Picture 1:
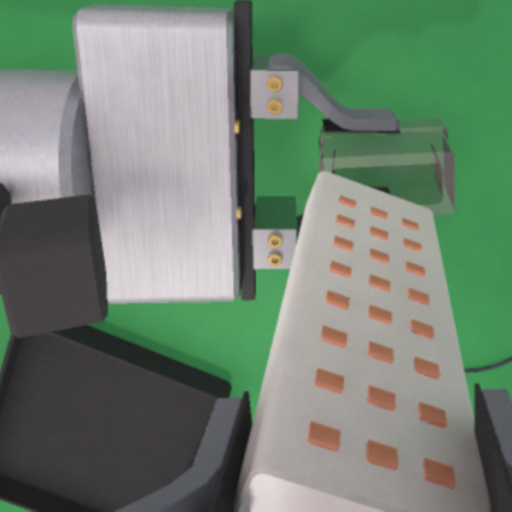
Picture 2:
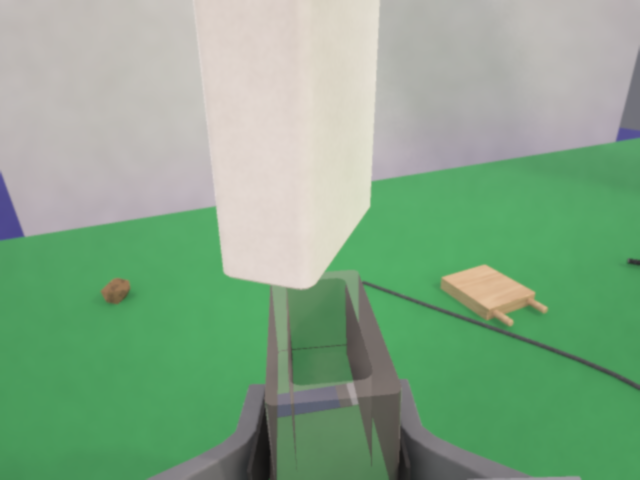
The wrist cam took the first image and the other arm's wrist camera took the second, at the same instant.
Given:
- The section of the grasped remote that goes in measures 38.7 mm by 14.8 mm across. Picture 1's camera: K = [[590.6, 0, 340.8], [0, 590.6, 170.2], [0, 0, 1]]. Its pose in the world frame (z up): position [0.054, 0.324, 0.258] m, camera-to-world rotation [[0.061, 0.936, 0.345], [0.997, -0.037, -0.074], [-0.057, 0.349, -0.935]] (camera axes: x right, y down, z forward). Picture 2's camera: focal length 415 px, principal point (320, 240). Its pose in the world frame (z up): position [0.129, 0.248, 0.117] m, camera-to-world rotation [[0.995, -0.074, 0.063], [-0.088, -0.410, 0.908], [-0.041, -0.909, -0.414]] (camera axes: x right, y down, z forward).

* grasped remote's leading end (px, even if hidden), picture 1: (369, 209)
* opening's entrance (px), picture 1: (387, 186)
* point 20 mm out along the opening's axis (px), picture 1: (390, 209)
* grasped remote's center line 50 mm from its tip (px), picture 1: (367, 301)
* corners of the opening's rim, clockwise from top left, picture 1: (330, 168), (442, 163), (442, 203), (333, 209)
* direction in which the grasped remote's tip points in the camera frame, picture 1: [0.05, -0.38, 0.92]
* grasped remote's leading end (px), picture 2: (309, 235)
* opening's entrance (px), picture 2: (322, 321)
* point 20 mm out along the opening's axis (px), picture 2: (318, 237)
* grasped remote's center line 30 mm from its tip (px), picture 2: (306, 58)
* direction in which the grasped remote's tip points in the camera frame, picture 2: [0.00, 0.91, 0.41]
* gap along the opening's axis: 23 mm
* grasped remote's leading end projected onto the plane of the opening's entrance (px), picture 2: (315, 340)
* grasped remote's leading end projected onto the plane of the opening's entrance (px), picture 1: (367, 182)

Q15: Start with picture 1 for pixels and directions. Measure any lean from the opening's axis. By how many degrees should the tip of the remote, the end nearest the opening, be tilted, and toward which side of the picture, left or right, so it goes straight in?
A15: 2° to the left

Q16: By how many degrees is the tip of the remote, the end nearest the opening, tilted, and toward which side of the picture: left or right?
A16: 2° to the right

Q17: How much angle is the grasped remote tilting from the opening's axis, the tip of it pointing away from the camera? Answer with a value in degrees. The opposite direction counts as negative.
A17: -2

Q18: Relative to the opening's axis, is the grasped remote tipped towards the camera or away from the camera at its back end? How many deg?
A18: away, 2°

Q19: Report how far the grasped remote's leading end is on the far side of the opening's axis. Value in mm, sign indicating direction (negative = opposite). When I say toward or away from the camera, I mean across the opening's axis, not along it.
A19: -2

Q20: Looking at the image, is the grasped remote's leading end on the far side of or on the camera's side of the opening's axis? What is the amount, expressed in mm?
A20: camera's side, 2 mm

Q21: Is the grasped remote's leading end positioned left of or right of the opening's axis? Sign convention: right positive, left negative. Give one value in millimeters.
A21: -7

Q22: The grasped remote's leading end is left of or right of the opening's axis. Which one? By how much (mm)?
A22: left, 7 mm

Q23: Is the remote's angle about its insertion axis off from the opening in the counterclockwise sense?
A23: No.

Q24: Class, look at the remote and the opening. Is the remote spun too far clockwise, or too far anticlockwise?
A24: clockwise

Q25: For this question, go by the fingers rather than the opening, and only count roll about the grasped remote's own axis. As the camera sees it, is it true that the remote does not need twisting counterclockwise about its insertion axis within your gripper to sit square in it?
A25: No

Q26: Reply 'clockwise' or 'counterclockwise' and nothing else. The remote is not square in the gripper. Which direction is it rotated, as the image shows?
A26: clockwise
